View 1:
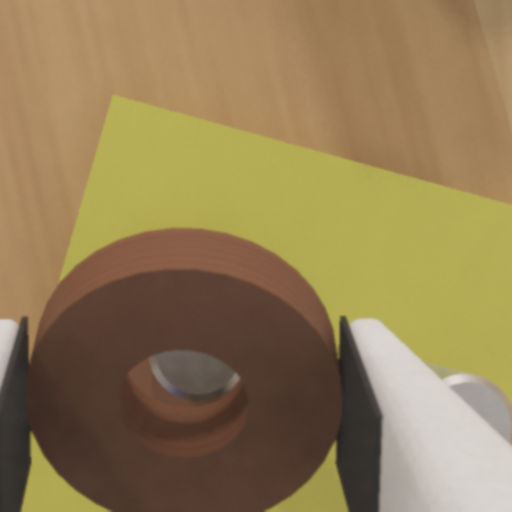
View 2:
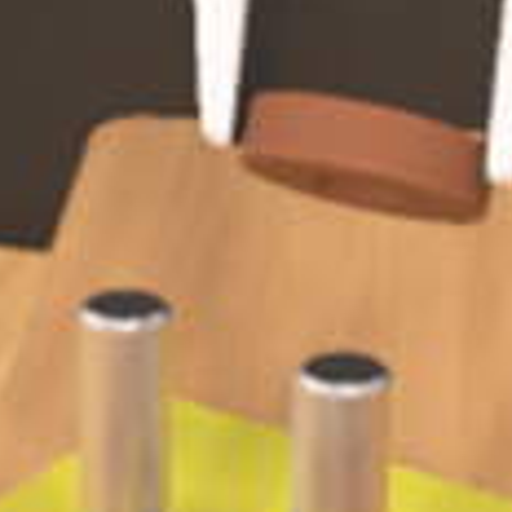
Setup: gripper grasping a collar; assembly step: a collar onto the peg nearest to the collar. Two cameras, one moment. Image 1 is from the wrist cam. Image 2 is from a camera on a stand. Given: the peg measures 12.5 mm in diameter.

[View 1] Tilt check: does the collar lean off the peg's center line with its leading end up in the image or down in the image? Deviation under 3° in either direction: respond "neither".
Up
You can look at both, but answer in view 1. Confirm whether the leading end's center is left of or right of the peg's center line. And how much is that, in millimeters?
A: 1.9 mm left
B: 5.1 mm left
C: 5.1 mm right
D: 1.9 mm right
A
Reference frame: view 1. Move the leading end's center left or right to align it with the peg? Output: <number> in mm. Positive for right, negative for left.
1.9
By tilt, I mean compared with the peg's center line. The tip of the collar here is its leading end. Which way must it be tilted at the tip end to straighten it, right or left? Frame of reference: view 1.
left
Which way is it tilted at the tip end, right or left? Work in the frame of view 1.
right
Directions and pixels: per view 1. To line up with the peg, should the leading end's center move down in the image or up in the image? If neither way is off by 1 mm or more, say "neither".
neither
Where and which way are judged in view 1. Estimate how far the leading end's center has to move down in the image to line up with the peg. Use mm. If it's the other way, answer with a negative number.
0.3
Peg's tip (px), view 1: (198, 350)
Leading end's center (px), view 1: (185, 356)
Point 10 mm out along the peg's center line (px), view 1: (200, 353)
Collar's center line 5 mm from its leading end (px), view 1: (184, 385)
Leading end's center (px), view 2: (361, 191)
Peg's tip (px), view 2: (343, 368)
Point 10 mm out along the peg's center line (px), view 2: (345, 296)
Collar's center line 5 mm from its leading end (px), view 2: (370, 152)
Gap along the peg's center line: 24.7 mm
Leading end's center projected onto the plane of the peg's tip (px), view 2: (357, 371)
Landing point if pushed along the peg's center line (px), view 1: (183, 347)
